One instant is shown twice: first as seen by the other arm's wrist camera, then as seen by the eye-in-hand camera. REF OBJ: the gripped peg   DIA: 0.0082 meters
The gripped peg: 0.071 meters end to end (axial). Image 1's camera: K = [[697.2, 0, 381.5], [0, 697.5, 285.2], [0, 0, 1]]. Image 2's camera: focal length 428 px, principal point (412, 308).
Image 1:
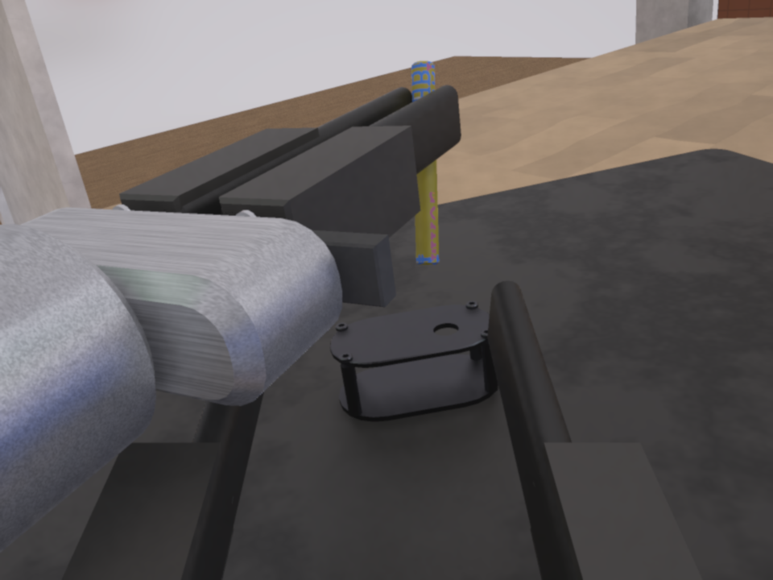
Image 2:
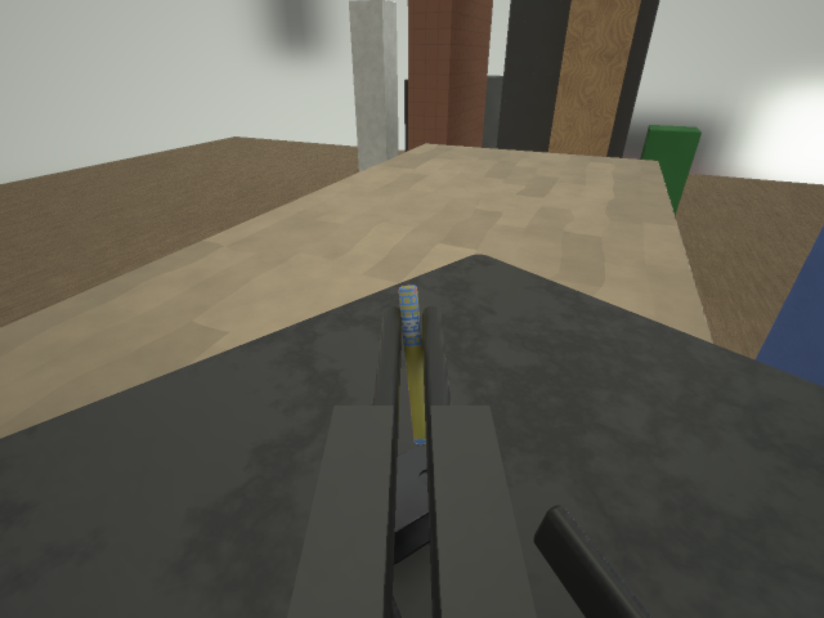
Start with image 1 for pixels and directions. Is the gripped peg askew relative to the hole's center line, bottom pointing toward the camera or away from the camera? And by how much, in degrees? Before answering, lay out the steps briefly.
If it were straight, the gripped peg would be seen about 66° from end-on
It's seen about 90° from end-on
Its top leans 90 - 66 = 24° away from the camera, so its bottom points toward the camera
Answer: Toward, 24 degrees
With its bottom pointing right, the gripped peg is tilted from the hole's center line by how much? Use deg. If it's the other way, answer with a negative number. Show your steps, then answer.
Bottom at (427, 264)
50 mm back along its center line: (424, 123)
If it were straight, that would be at (412, 125)
The difference has a component of 12.0 px right
At about 2.95 px/mm, that's 12.0 / 2.95 = 4.1 mm
Its top leans asin(4.1 / 50) = 5° that way, so its bottom points left
Answer: -5
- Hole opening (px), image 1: (445, 329)
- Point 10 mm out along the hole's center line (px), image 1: (443, 305)
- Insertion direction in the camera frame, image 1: [0.13, 0.90, 0.42]
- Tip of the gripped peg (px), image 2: (422, 442)
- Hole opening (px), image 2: (428, 477)
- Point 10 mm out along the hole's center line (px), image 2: (429, 463)
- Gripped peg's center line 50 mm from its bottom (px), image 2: (412, 334)
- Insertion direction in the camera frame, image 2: [0.00, 0.86, 0.51]
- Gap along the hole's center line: 27.4 mm
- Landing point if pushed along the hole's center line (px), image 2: (422, 481)
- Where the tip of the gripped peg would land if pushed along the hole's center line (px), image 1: (435, 331)
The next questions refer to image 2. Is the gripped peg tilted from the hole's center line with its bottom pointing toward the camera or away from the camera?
Toward
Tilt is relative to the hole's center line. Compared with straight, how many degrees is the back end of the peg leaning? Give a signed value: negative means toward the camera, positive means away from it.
+23°
